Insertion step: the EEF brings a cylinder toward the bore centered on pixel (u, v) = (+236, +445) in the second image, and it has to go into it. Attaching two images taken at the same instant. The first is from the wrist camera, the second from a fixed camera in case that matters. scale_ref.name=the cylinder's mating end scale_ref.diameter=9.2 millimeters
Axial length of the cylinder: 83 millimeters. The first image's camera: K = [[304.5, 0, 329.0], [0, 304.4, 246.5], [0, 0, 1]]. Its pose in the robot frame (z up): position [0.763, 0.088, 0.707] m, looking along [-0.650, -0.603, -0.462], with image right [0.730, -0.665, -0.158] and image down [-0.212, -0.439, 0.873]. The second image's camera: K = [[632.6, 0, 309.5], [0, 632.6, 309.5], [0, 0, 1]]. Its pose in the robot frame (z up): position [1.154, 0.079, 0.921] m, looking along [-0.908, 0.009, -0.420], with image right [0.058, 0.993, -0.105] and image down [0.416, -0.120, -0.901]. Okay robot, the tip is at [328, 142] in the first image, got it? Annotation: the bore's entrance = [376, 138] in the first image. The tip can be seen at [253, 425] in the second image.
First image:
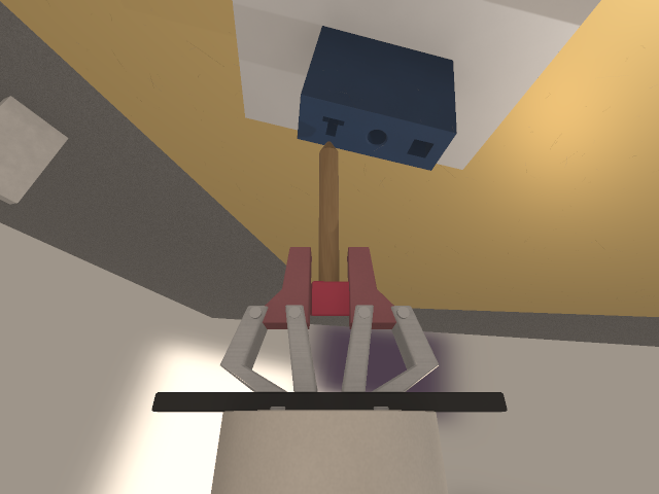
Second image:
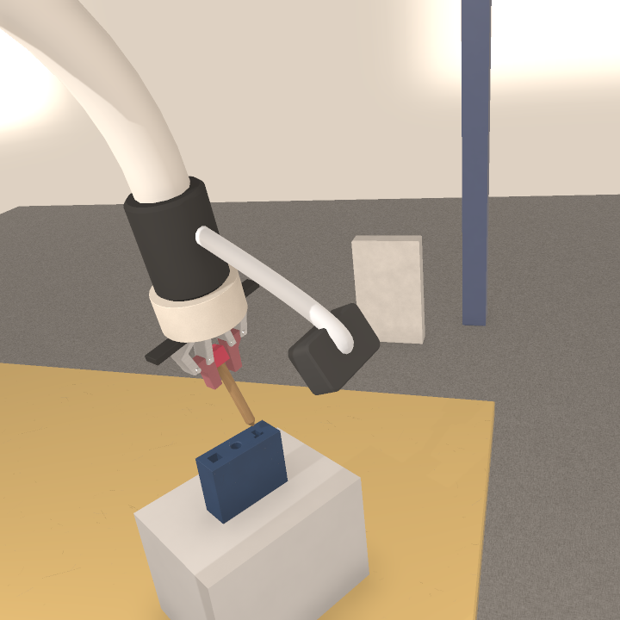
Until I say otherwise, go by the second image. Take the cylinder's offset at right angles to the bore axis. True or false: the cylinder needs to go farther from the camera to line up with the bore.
False

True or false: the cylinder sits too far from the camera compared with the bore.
True

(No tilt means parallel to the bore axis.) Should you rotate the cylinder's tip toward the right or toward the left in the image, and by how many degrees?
Toward the left, 16.7°

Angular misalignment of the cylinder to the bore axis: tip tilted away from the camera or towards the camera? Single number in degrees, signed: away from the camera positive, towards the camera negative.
-6.5
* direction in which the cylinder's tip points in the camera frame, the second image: [0.40, 0.85, 0.34]
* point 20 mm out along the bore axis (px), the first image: [372, 168]
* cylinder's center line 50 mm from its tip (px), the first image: [328, 241]
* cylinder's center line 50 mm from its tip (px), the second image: [228, 380]
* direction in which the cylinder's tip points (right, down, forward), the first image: [0.00, -0.98, 0.22]
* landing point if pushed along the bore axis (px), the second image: [254, 431]
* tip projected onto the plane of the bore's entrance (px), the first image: [331, 132]
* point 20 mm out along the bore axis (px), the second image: [232, 426]

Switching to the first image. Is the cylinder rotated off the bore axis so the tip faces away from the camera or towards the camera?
towards

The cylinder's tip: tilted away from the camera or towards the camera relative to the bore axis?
towards
